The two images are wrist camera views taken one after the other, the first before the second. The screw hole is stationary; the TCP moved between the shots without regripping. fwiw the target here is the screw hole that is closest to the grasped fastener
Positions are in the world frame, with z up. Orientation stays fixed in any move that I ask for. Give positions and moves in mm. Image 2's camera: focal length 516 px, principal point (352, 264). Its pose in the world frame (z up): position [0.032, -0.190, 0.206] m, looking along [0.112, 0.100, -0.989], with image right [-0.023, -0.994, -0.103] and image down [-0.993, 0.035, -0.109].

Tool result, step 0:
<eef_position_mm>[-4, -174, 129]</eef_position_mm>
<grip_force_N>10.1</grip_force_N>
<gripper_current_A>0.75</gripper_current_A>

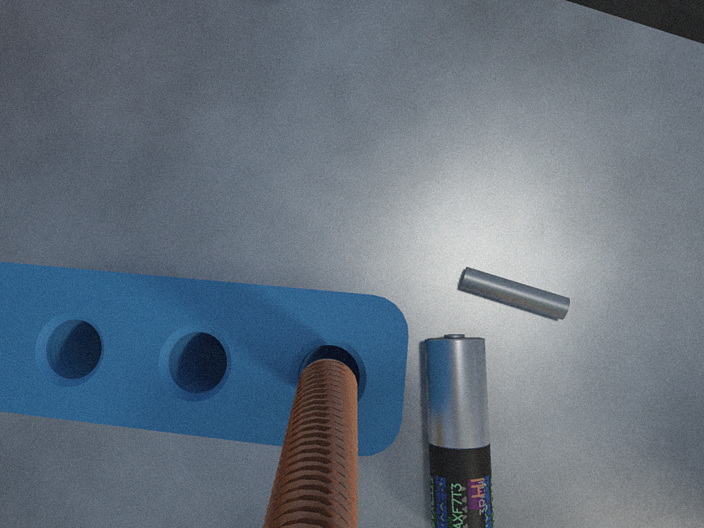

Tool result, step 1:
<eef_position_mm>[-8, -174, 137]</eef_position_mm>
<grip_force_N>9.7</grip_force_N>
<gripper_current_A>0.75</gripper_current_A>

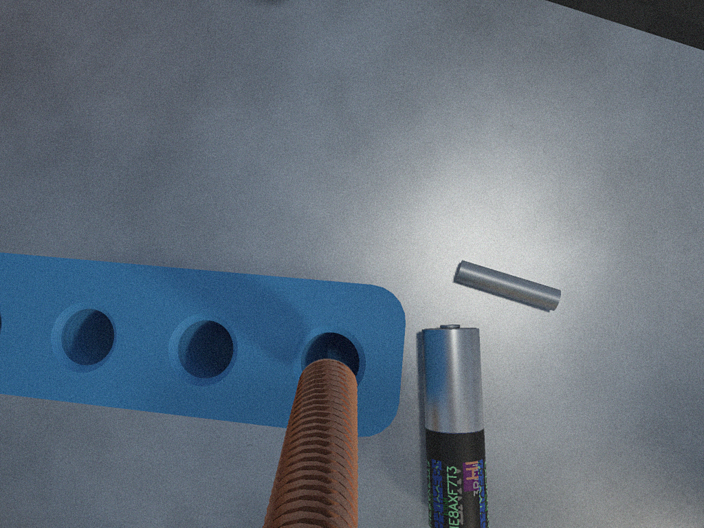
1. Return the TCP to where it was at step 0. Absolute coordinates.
[-4, -174, 129]
